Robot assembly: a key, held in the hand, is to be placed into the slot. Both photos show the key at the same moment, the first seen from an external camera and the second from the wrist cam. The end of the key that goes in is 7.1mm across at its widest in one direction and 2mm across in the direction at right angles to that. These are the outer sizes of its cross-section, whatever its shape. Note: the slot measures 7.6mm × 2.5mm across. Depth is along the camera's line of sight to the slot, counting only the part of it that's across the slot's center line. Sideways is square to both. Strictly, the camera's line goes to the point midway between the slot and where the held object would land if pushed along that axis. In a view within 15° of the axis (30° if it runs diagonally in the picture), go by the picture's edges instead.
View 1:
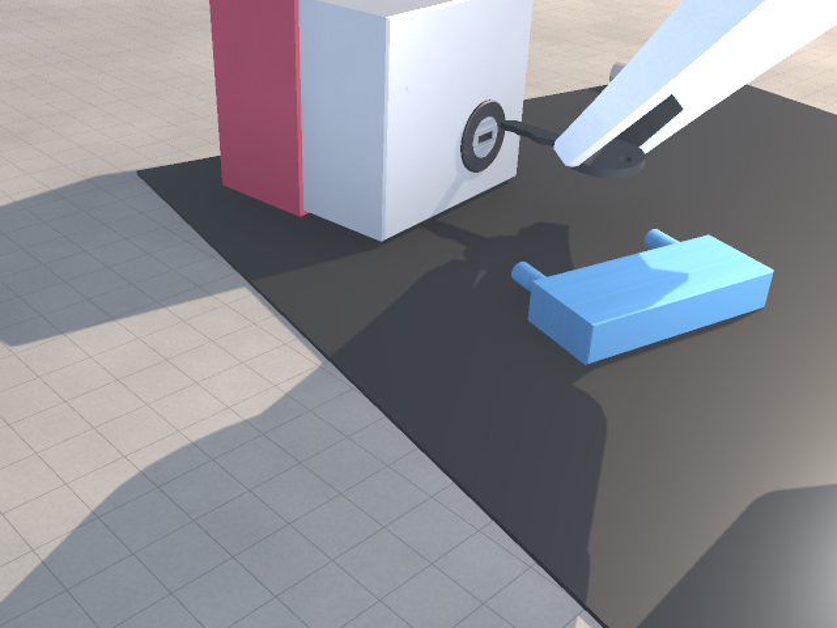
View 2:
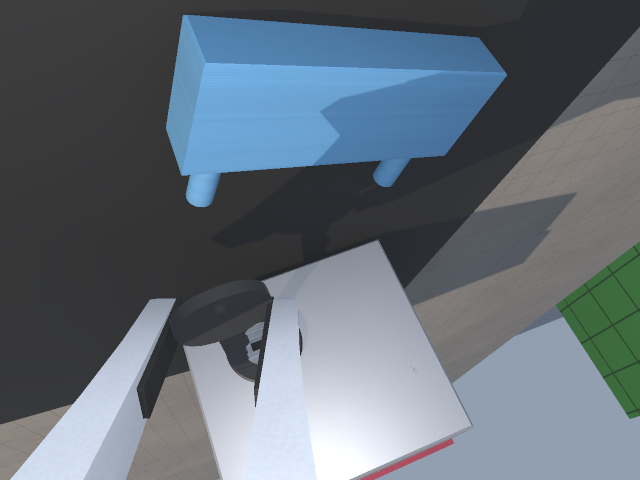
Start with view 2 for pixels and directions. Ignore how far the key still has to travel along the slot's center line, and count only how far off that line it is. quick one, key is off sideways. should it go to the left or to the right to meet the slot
to the right
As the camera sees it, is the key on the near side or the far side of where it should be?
the near side
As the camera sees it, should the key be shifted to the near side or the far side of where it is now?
the far side
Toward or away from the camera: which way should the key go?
Away from the camera
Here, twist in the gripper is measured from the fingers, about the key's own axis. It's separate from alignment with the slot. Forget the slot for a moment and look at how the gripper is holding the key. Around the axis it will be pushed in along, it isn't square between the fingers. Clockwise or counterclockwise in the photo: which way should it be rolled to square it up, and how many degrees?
clockwise, 24.3 degrees
